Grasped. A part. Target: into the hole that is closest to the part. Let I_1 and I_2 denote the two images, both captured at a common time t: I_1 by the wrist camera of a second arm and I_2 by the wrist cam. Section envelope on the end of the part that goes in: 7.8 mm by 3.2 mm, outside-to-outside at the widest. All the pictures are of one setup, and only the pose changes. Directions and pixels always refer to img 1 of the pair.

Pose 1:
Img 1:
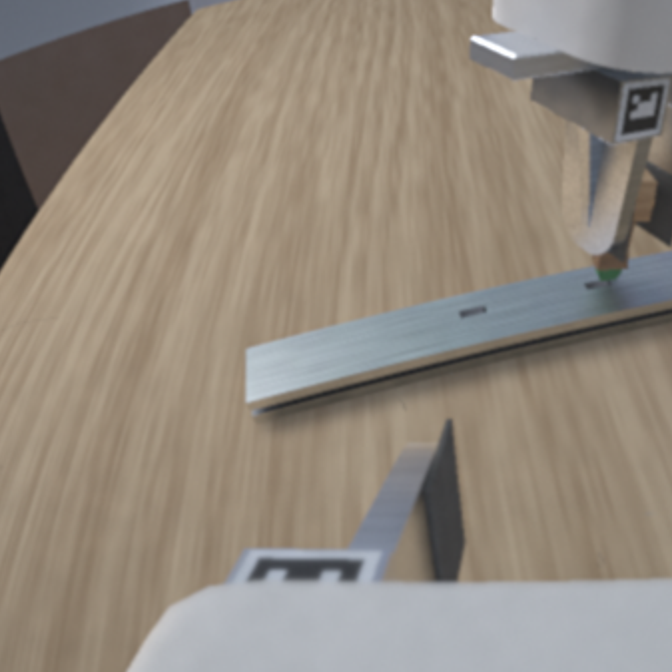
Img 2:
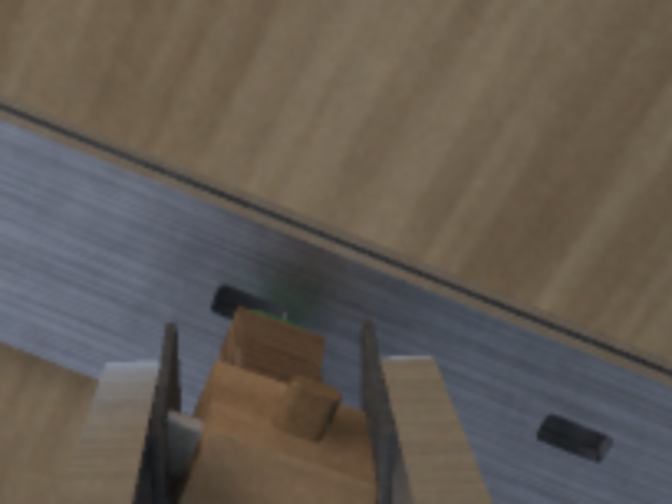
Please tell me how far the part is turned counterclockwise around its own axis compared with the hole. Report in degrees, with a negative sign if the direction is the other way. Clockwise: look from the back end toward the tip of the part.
-1.8
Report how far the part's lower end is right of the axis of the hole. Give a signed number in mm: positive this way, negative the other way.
3
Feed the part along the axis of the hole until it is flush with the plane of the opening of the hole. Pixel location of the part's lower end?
x=607, y=282

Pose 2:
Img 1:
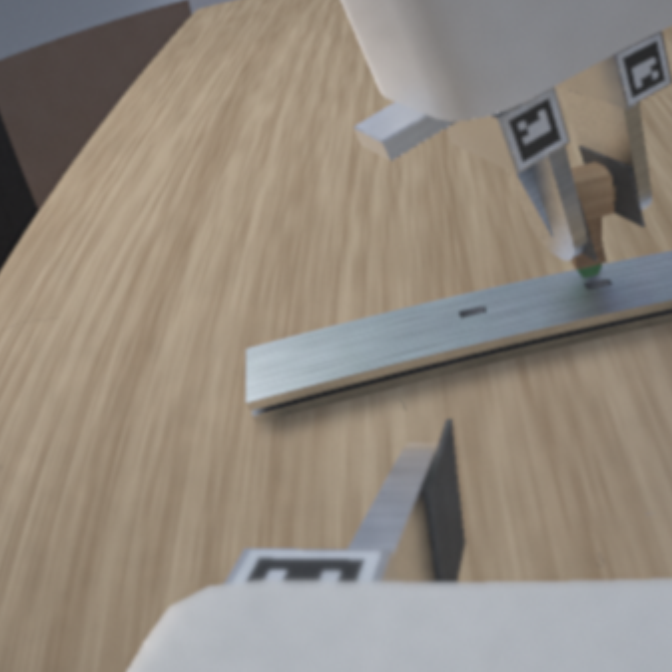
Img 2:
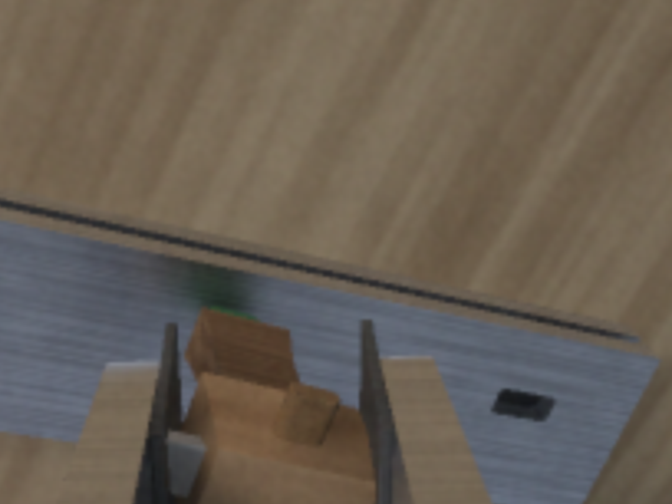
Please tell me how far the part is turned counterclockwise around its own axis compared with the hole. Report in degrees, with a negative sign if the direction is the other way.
-1.4
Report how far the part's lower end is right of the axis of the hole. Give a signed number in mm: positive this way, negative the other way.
-3
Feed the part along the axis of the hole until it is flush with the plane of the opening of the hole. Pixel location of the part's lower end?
x=590, y=277

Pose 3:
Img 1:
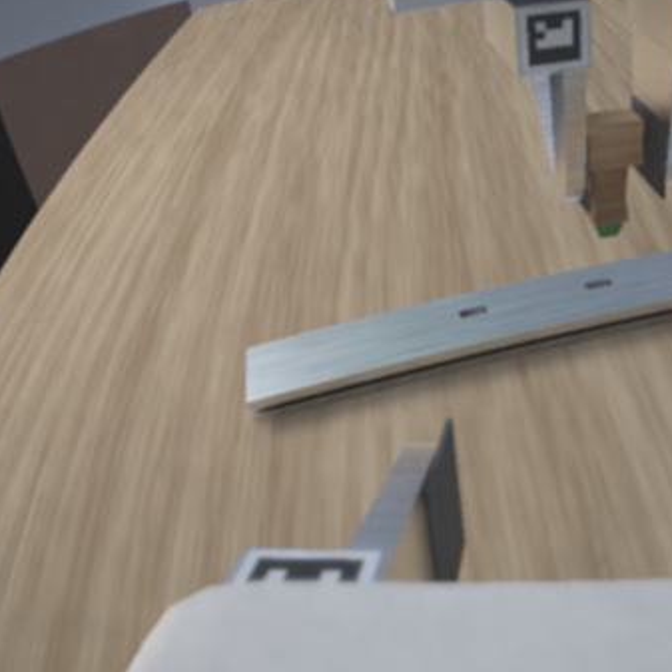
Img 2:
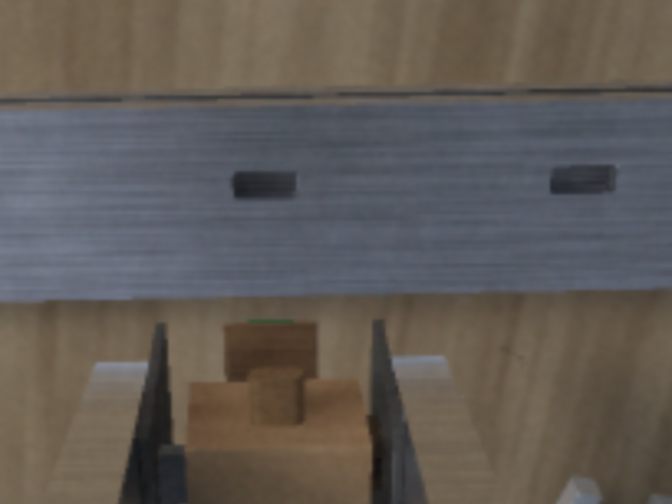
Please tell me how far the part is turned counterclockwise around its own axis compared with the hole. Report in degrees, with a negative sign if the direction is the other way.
0.0
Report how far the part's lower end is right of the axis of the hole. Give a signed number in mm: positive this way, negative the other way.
3
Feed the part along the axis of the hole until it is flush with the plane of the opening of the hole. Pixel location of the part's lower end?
x=608, y=299

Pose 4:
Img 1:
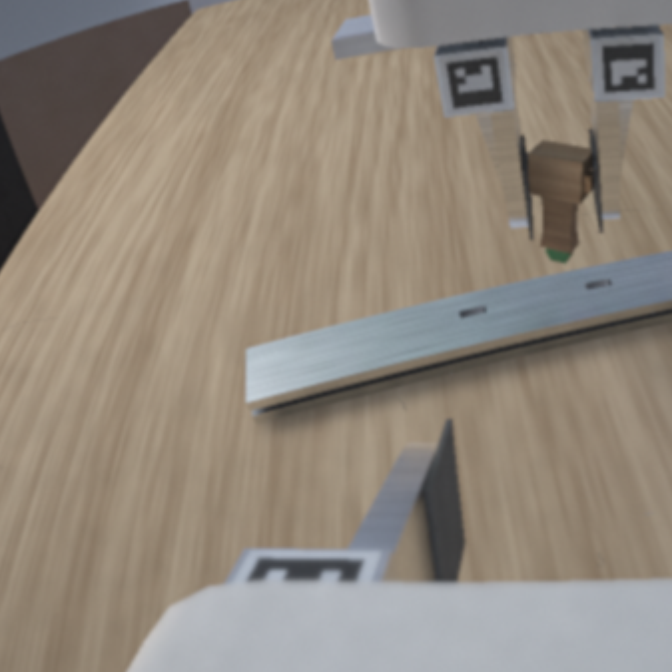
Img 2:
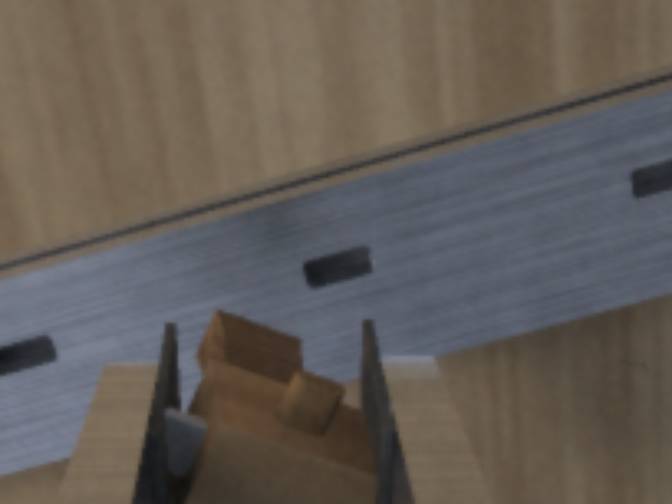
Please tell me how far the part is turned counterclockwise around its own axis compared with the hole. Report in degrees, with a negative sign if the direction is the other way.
-39.4
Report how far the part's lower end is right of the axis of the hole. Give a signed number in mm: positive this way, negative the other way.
-12
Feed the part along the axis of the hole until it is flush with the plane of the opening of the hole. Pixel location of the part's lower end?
x=560, y=290

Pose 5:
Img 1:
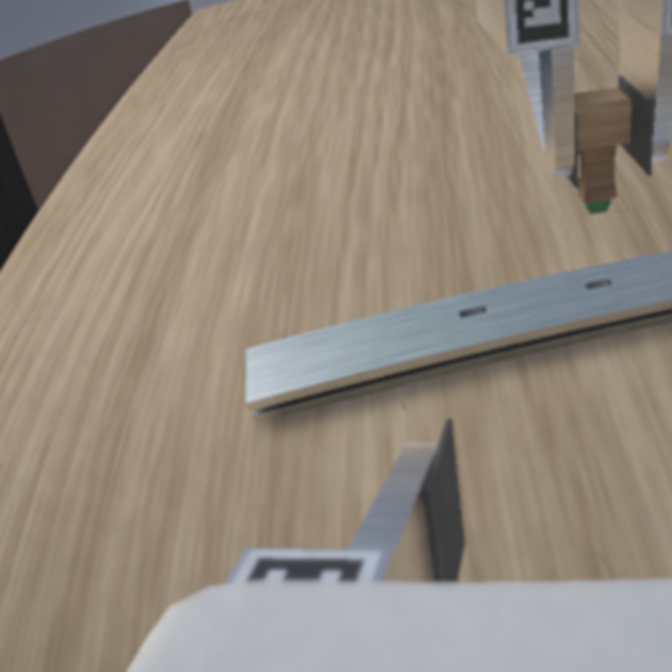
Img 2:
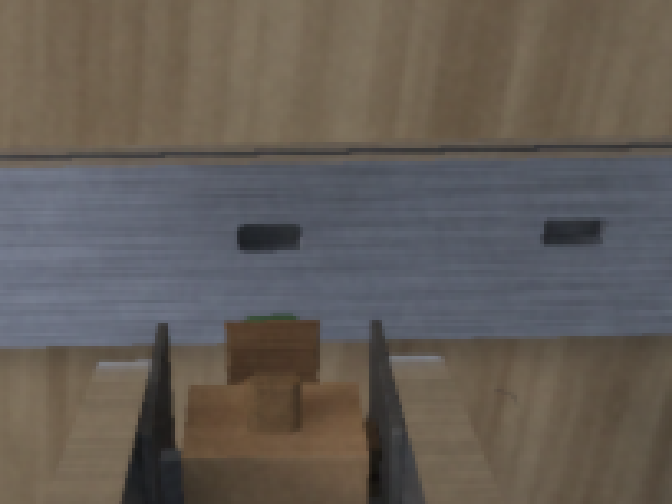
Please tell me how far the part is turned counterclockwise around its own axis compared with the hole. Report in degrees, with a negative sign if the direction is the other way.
0.0
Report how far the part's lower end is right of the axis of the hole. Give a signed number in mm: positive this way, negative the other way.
0
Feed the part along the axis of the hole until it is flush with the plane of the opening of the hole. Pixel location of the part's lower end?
x=598, y=284

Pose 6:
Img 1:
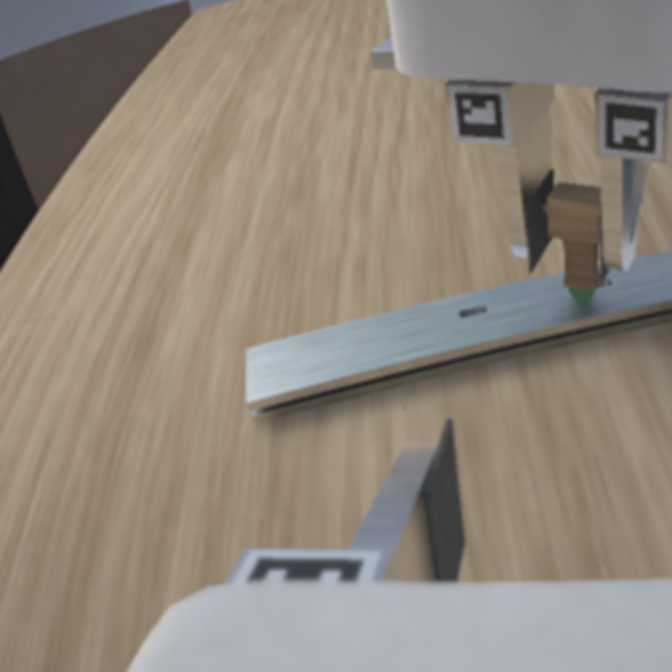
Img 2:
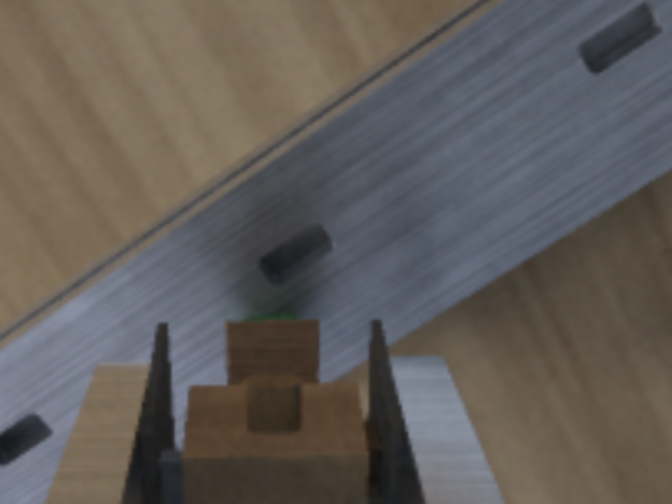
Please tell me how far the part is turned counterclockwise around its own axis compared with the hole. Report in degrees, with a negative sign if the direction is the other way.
-34.7
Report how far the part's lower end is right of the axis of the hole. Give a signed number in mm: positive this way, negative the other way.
-5
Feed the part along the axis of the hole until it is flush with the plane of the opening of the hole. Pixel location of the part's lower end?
x=582, y=297
